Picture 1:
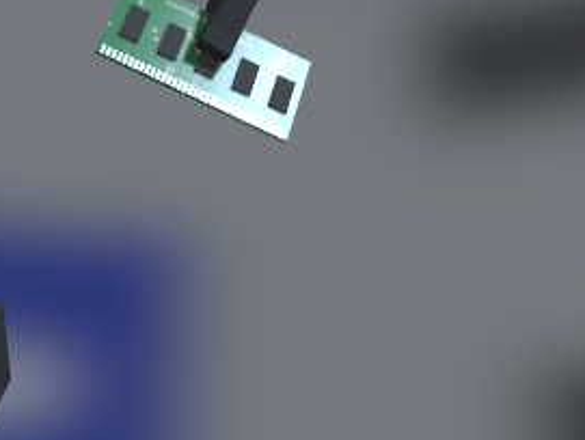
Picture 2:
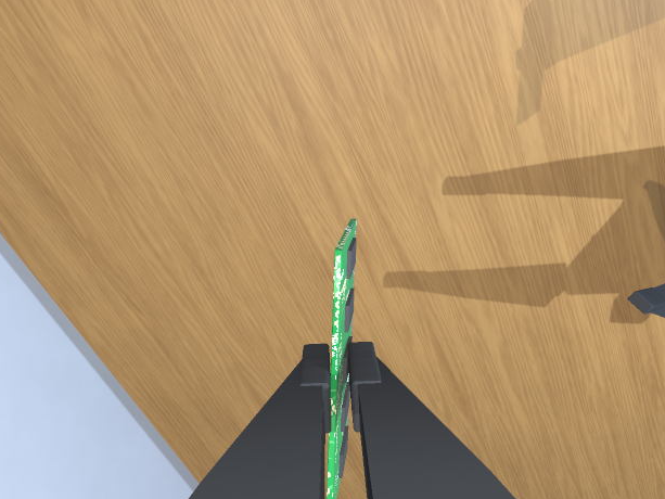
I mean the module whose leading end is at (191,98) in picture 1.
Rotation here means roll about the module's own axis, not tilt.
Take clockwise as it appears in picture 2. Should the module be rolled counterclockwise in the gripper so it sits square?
yes
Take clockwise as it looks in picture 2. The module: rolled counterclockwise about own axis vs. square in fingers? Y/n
no
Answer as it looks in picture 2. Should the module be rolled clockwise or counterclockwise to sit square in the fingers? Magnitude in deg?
5 deg counterclockwise
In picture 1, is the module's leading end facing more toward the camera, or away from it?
toward
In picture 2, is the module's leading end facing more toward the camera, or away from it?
away
